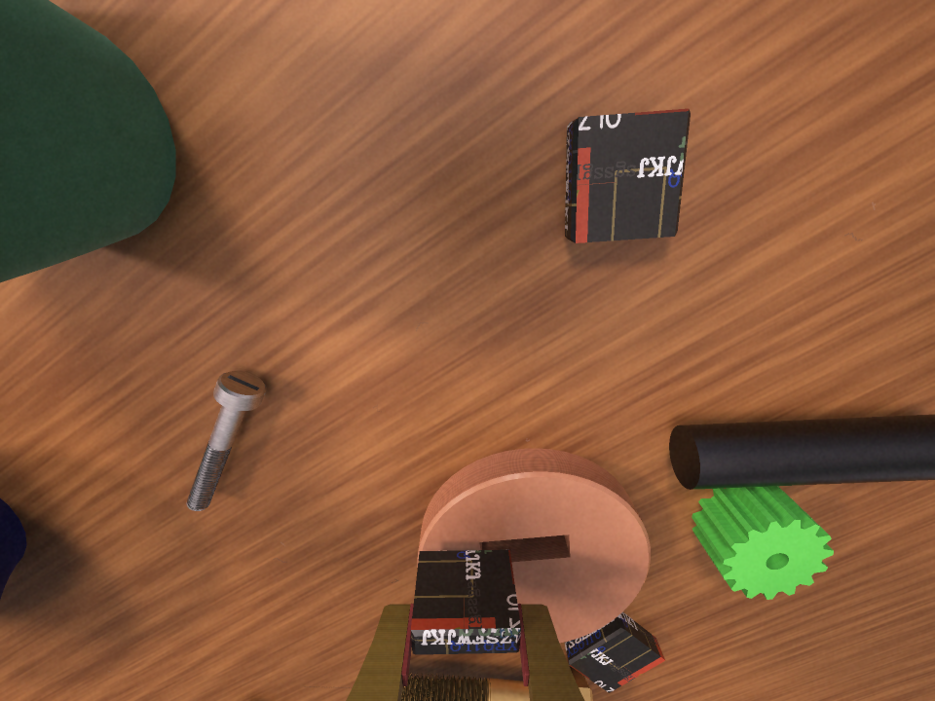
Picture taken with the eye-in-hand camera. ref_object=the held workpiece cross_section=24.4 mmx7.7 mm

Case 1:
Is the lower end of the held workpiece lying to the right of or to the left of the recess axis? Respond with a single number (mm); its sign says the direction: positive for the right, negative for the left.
-17.0
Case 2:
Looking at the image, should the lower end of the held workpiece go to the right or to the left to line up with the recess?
Right
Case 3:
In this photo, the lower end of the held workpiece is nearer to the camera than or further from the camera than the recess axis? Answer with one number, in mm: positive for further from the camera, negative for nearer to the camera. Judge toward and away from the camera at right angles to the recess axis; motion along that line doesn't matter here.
-2.2
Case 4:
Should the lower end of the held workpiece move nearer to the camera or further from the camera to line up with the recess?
Further
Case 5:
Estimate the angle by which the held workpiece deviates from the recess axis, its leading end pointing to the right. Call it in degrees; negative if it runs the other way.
-1
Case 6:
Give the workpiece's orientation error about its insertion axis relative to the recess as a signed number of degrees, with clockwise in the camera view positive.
7°
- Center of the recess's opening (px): (525,549)
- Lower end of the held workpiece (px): (464,558)
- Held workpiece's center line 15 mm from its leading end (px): (465,610)
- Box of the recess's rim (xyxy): [479, 534, 570, 564]
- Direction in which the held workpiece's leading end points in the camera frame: [-0.02, -0.36, 0.93]
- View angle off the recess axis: 47°
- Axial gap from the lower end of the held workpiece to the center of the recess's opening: 3.9 mm
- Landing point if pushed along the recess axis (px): (464,547)
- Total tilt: 1°
